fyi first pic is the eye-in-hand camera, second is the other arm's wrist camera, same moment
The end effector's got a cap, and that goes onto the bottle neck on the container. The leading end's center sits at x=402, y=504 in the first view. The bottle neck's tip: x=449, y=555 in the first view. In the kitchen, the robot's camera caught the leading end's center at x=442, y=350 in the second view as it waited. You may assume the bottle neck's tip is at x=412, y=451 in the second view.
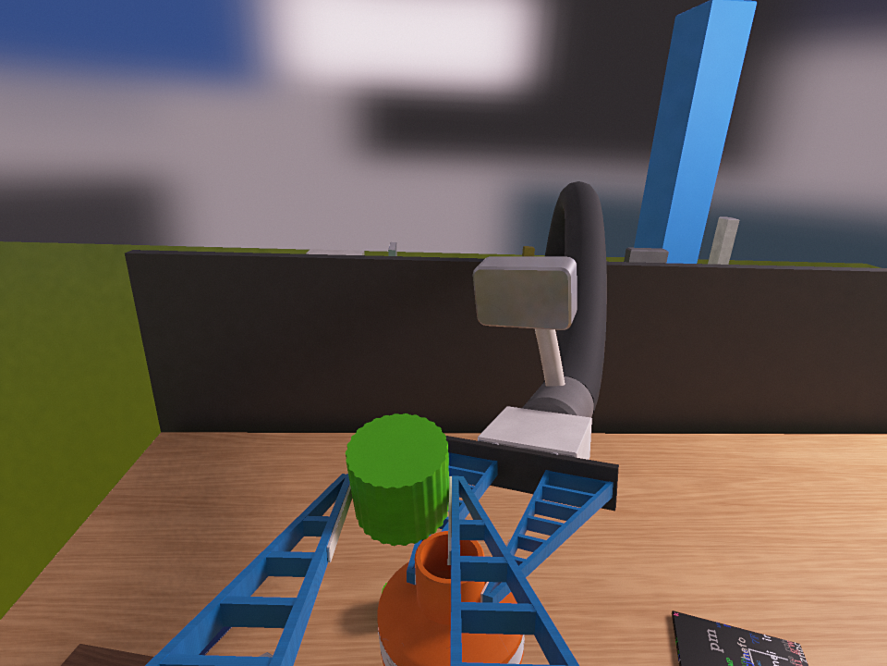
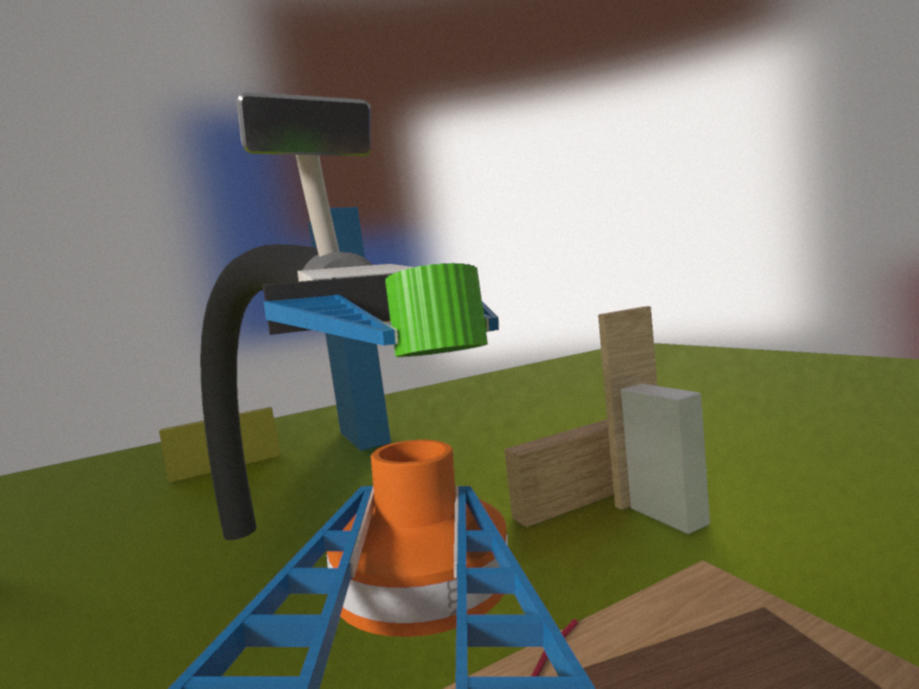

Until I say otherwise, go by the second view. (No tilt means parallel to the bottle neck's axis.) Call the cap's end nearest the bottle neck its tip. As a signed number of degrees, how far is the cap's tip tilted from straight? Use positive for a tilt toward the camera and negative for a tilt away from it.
+10°
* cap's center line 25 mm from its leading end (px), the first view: x=397, y=449
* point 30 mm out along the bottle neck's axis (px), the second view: x=405, y=356
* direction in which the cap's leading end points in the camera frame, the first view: [0.02, 0.85, 0.53]

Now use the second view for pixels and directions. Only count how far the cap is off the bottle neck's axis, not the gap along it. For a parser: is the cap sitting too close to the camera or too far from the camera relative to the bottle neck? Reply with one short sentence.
It is too far from the camera.

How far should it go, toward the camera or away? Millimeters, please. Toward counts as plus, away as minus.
+12 mm
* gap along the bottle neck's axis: 30 mm
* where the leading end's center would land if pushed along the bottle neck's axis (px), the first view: x=407, y=572
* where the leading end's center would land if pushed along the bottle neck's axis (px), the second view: x=447, y=437
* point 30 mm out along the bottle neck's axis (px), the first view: x=447, y=488

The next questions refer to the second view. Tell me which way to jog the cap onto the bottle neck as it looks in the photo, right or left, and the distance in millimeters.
Left, 12 millimeters
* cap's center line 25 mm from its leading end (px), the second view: x=432, y=276
